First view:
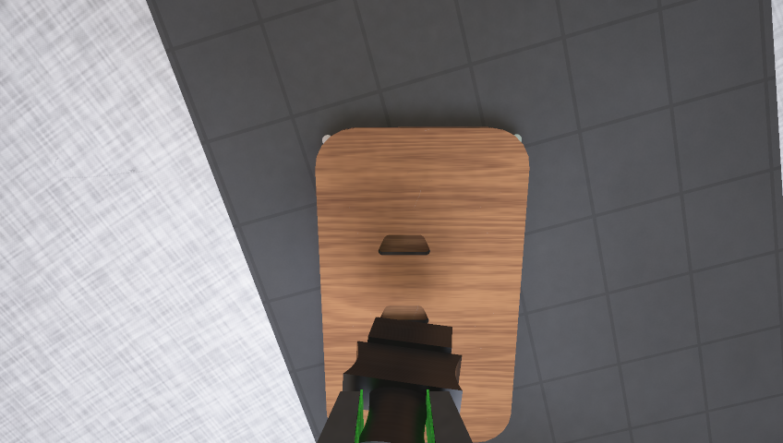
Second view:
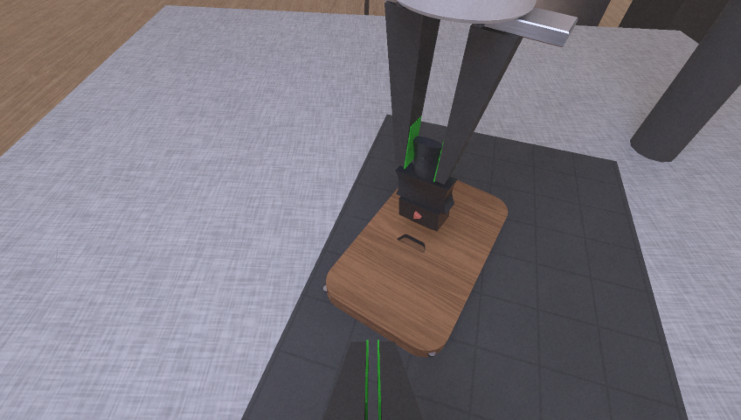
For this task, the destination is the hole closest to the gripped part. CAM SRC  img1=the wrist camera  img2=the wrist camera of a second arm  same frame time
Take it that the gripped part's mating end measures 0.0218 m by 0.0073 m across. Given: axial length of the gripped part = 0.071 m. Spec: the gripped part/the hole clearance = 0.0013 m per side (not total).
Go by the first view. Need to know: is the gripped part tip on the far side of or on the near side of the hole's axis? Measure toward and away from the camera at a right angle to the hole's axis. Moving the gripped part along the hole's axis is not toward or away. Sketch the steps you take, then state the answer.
The first view: tip at (413, 332), hole at (403, 315)
The second view: tip at (423, 222), hole at (412, 242)
Let g be the gap along the axis, d the offset away from the first view's camera, and s the offset to the right in the first view
s ≈ 3.9 mm
In the first view it looks 7.7 mm out along the axis: 0.44 g + 0.9 d - 0.02 s = 7.7
In the second view it looks 16.8 mm out along the axis: 0.61 g - 0.77 d - 0.18 s = 16.8
Solving: g = 24.5 mm, d = -3.3 mm
Final answer: near side
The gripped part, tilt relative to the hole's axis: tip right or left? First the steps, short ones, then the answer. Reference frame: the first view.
Tip at (413, 332)
50 mm back along its center line: (399, 406)
If it were straight, that would be at (419, 407)
The difference has a component of 20.8 px left
At about 3.05 px/mm, that's 20.8 / 3.05 = 6.8 mm
Its back end leans asin(6.8 / 50) = 8° that way, so its tip points right
Final answer: right
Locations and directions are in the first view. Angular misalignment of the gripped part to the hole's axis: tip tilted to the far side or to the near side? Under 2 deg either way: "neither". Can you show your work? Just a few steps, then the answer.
If it were straight, the gripped part would be seen about 29° from end-on
It's seen about 29° from end-on
Its back end leans 29 - 29 = 0°
Final answer: neither
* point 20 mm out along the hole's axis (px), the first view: (404, 335)
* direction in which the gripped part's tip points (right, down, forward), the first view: [0.14, -0.25, 0.96]
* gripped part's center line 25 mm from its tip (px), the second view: (424, 197)
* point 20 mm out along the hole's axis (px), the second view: (416, 226)
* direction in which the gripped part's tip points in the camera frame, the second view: [0.07, 0.72, 0.69]
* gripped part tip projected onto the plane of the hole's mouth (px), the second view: (418, 241)
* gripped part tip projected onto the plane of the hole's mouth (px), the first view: (411, 308)
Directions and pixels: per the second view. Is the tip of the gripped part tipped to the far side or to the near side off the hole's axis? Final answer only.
near side
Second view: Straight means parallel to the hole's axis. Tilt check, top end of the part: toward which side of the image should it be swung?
Right
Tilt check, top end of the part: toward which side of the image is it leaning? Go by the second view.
Left
